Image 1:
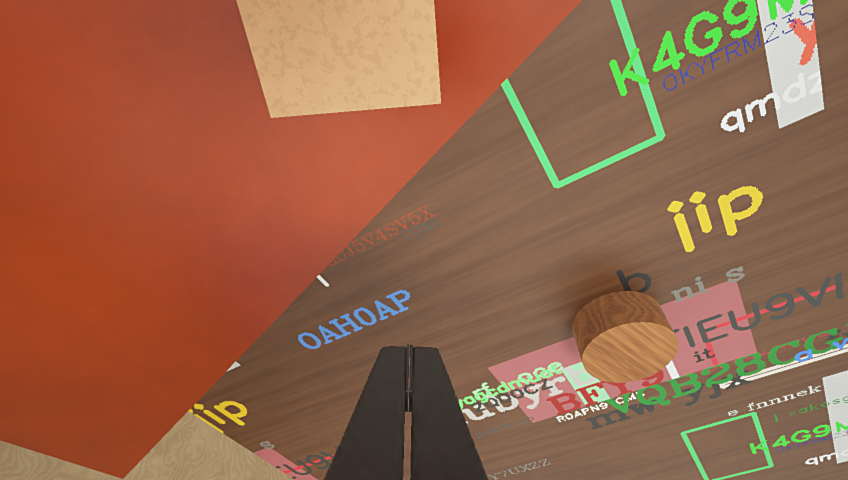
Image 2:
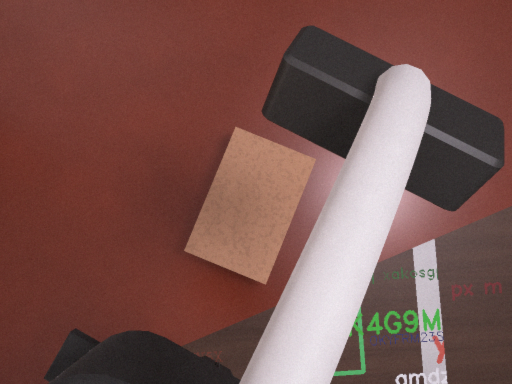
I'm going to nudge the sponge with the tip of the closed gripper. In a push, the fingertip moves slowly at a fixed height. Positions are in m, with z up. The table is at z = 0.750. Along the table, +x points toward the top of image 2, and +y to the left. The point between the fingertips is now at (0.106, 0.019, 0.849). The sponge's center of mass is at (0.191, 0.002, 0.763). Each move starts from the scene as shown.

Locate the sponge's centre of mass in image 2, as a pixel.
(250, 205)

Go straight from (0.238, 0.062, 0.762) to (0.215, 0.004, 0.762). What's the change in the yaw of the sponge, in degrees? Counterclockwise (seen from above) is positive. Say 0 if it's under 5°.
-23

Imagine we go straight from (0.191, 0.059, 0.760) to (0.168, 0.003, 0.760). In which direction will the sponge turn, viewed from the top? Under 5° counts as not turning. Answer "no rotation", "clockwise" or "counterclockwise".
counterclockwise
